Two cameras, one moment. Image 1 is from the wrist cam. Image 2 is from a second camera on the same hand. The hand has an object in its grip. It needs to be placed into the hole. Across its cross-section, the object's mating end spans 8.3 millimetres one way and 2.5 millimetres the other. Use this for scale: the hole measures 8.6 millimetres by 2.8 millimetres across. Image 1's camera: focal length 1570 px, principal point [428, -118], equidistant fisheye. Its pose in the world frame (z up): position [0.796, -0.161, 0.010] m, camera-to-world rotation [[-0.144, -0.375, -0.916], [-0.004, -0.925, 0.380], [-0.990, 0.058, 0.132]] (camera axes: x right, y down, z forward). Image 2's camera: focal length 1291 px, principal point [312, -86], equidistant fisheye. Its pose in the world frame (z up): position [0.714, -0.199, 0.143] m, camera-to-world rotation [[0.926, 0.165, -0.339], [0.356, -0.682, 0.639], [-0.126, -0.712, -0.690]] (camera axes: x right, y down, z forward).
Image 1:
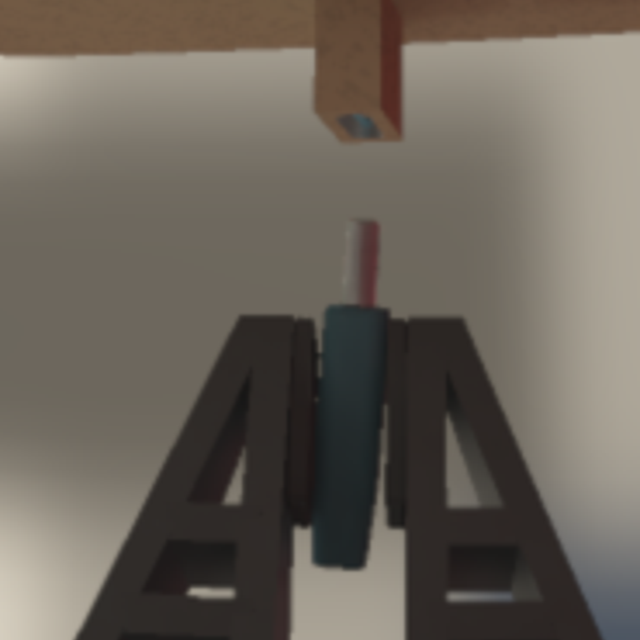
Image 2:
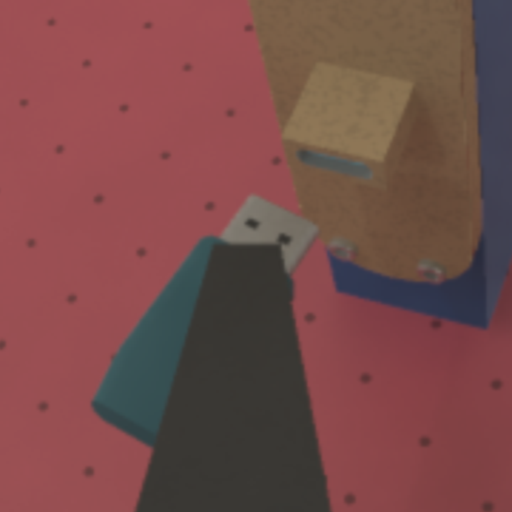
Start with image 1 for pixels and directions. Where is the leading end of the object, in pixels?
[365, 221]

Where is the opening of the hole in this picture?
[360, 127]

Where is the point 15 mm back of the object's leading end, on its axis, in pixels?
[351, 404]

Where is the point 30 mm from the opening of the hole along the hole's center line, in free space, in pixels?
[358, 503]

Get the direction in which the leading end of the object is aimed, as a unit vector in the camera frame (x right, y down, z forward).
[0.07, -0.97, 0.24]

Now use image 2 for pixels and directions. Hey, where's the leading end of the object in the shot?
[284, 214]

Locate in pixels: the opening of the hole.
[334, 164]

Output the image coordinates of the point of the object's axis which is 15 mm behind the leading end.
[206, 326]

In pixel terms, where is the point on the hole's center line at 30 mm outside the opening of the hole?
[220, 418]

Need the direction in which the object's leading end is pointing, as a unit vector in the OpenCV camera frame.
[0.48, -0.59, 0.65]

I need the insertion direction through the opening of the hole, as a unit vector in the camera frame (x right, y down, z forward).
[0.36, -0.68, 0.64]

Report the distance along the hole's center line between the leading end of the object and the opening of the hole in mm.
7.2 mm

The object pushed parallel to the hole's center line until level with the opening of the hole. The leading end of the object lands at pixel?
[310, 158]

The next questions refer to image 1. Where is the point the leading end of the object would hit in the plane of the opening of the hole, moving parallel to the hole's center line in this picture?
[365, 134]

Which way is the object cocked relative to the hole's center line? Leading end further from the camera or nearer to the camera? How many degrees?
8° nearer

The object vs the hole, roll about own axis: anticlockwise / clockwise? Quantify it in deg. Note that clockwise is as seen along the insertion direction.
8° clockwise

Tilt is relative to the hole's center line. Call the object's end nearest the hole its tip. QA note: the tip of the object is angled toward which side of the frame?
Right

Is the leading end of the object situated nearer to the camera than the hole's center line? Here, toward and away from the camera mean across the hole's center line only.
no

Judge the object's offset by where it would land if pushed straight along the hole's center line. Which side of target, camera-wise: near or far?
Far.
